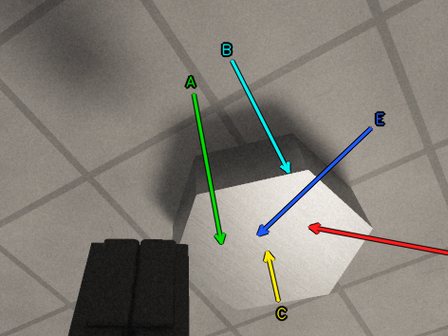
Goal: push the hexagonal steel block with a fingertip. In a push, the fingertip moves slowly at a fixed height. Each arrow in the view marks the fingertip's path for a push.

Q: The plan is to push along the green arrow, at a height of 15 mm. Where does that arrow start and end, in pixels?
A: From (193, 94) to (221, 242)

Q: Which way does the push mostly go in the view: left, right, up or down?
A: down

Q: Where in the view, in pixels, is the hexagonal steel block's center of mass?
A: (263, 226)

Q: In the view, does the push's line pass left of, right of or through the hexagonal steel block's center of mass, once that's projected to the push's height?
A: Left of it

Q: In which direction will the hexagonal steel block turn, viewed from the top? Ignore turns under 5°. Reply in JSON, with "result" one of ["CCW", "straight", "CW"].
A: {"result": "CCW"}
